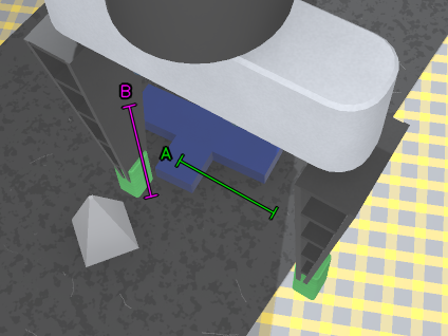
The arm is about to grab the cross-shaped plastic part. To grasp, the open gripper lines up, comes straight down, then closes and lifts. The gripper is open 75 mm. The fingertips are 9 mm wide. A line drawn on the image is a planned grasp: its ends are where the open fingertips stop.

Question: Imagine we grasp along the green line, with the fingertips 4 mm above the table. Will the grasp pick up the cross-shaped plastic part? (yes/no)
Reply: no
